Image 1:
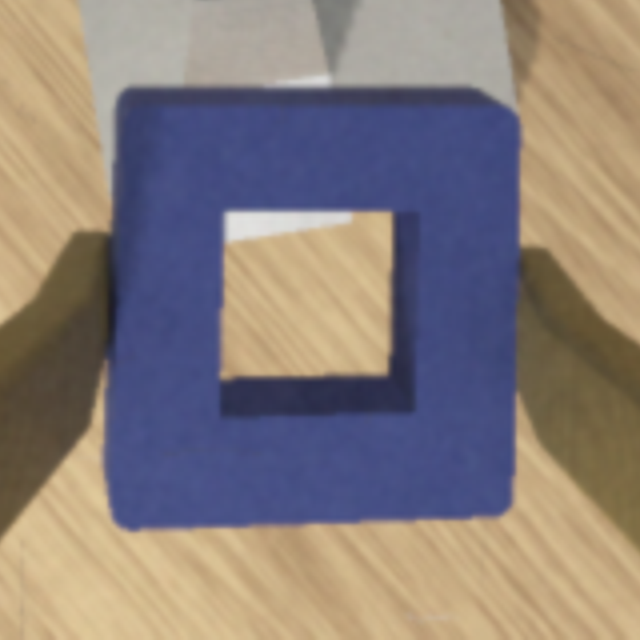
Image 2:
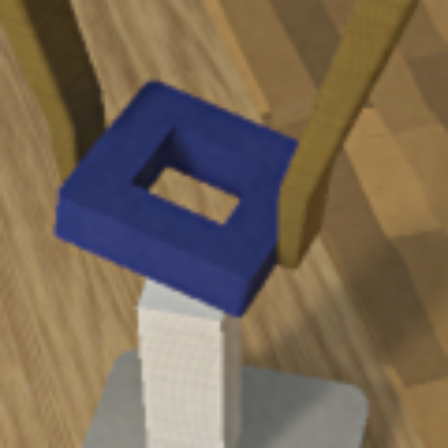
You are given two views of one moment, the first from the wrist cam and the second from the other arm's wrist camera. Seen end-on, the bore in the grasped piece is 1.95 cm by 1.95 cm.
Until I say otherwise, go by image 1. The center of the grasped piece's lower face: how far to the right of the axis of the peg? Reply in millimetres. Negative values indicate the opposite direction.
2.6
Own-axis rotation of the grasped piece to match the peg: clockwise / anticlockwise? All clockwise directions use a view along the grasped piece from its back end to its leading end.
anticlockwise
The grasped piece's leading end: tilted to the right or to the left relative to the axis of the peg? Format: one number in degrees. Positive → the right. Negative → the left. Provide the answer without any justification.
-9
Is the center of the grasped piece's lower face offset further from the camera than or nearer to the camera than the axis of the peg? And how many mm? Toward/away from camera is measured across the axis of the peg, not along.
further, 5.3 mm
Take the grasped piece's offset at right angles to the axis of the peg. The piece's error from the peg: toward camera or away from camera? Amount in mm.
Away from camera, 5.3 mm.
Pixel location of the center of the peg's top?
(266, 159)
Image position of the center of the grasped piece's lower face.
(300, 280)
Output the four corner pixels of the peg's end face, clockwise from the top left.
(181, 97), (329, 74), (352, 221), (204, 245)
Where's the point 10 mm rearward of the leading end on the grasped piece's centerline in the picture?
(319, 310)
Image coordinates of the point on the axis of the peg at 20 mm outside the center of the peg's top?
(270, 214)
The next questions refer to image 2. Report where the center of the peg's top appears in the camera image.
(189, 283)
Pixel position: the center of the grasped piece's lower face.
(190, 215)
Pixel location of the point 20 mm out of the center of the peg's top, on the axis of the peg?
(186, 214)
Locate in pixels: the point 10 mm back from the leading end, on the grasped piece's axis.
(197, 177)
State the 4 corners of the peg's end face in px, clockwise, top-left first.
(159, 246), (240, 260), (221, 321), (136, 307)
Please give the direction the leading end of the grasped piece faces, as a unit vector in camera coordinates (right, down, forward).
[-0.17, 0.61, 0.77]
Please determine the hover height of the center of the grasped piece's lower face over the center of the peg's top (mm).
25.5 mm
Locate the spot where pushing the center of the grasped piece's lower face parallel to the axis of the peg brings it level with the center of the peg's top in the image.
(193, 303)
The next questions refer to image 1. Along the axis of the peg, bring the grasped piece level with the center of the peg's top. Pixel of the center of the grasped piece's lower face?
(292, 201)
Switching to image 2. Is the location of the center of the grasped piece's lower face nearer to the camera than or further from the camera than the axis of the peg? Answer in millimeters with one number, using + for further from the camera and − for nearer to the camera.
-5.8
